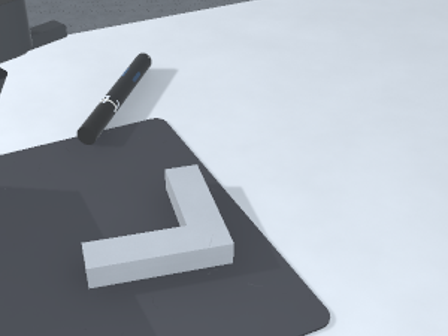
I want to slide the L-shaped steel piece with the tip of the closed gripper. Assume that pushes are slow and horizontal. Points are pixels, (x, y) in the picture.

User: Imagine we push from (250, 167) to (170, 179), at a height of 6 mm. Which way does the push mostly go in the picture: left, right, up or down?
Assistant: left

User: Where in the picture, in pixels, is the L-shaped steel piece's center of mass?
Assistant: (173, 230)

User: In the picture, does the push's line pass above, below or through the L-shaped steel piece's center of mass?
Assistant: Above it

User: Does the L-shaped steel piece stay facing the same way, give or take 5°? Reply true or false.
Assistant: false
